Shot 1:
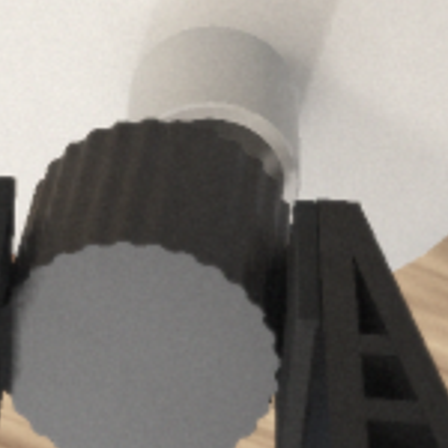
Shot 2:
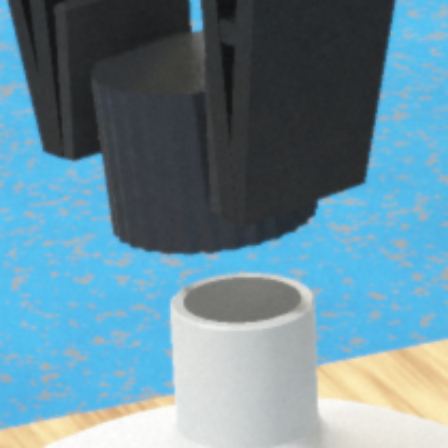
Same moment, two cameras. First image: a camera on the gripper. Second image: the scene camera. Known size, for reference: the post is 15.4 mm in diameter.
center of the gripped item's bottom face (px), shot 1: (161, 232)
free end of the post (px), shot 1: (210, 183)
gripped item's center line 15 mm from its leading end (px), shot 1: (139, 340)
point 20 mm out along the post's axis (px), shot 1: (205, 313)
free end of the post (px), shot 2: (242, 299)
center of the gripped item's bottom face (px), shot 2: (215, 217)
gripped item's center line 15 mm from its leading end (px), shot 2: (198, 85)
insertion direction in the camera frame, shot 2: [-0.03, 0.93, 0.38]
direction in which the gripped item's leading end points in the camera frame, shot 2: [0.05, 0.93, 0.37]
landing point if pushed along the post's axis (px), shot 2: (218, 290)
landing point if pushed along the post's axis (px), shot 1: (165, 179)

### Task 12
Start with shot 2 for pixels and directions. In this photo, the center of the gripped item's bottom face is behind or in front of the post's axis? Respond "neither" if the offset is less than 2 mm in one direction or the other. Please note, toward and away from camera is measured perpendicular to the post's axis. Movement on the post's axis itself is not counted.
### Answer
behind

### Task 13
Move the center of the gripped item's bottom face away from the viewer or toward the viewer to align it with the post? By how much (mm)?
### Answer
toward, 2.9 mm

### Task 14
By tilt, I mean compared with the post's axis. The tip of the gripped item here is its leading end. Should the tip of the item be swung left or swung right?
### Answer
It should be swung left.

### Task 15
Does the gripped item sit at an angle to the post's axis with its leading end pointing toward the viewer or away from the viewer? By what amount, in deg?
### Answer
toward, 2 degrees

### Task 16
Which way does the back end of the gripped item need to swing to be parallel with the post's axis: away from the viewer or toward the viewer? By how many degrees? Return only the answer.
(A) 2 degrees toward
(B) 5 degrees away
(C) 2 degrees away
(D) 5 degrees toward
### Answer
A

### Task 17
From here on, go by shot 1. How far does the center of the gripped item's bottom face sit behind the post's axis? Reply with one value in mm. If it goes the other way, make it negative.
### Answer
-0.1
